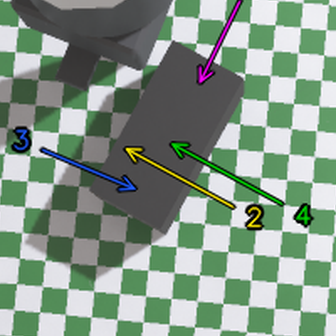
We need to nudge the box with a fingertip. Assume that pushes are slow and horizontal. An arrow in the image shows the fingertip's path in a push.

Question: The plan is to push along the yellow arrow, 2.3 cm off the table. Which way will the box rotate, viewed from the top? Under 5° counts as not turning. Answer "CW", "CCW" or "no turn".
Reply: CW

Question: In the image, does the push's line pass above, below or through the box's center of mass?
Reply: Below it

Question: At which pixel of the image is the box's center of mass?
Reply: (169, 140)

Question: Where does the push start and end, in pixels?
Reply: From (233, 207) to (126, 149)
